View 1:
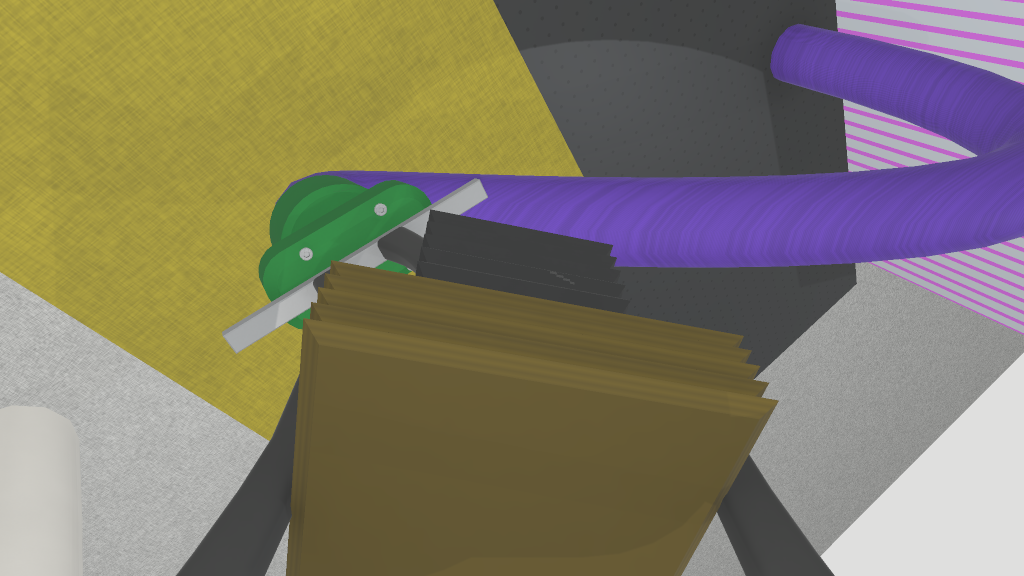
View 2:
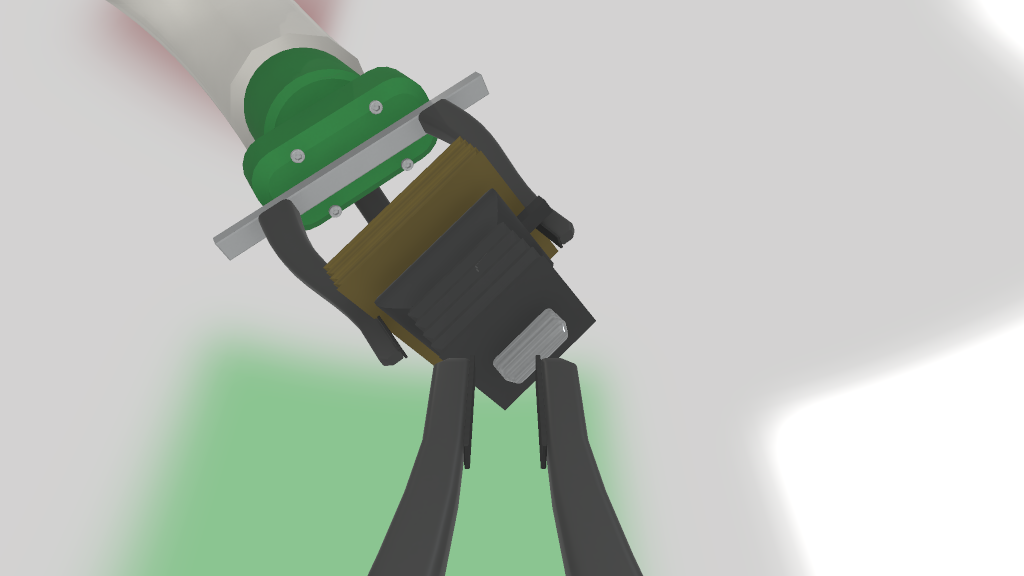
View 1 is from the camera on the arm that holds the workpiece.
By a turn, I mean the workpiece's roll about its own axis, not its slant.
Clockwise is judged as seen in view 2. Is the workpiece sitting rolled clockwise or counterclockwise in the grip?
counterclockwise

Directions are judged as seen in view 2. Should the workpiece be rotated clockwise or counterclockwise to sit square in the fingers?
clockwise

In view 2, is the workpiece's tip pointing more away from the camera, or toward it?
toward

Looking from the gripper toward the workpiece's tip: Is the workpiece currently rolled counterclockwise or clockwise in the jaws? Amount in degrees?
clockwise, 12°
